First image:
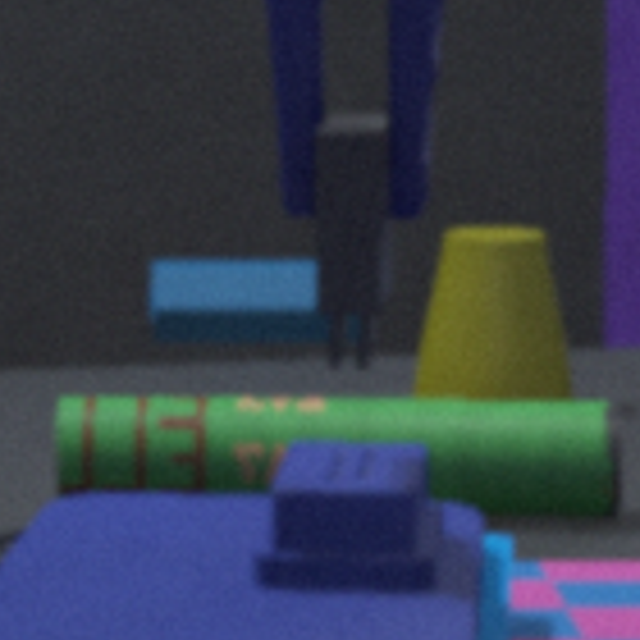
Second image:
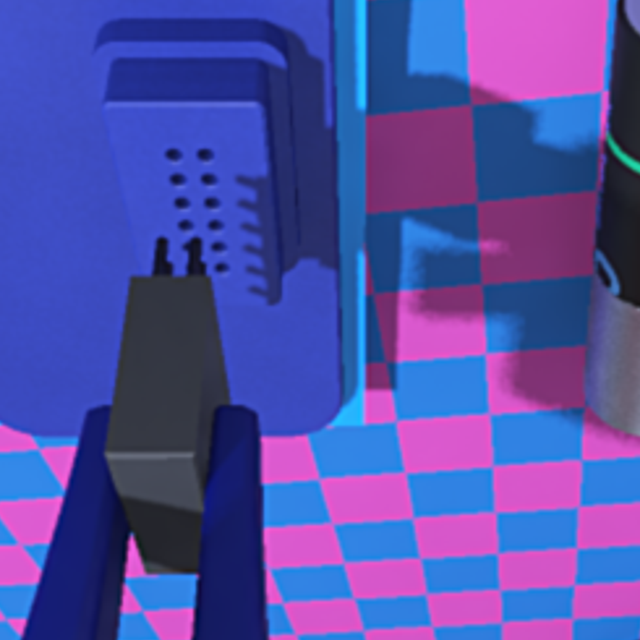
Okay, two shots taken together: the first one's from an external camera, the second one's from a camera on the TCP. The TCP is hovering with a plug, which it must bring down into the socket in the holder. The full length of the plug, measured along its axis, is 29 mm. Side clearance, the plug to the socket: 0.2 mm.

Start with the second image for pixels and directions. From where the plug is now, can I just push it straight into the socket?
Yes. It's lined up and straight, so guide it straight in.
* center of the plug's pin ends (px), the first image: (352, 357)
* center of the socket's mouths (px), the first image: (352, 464)
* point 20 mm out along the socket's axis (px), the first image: (352, 302)
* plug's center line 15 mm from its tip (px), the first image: (354, 235)
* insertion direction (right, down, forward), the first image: [0.00, 1.00, 0.06]
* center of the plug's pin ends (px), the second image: (190, 299)
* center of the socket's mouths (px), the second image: (199, 215)
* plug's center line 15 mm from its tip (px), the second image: (179, 408)
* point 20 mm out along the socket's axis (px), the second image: (185, 348)
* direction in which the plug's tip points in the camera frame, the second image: [-0.01, -0.84, 0.55]
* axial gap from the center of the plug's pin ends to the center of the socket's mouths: 13.2 mm
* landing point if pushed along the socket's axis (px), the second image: (199, 215)
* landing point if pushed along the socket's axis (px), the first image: (352, 464)
